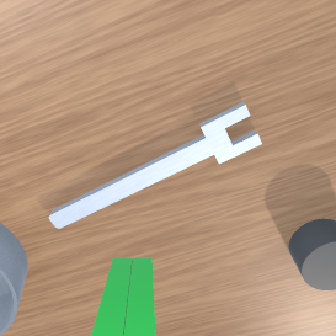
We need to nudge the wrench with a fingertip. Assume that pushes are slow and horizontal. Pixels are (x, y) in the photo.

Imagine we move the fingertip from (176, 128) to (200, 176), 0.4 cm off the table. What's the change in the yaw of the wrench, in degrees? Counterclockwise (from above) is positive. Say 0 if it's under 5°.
-19

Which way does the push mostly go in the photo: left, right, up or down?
down
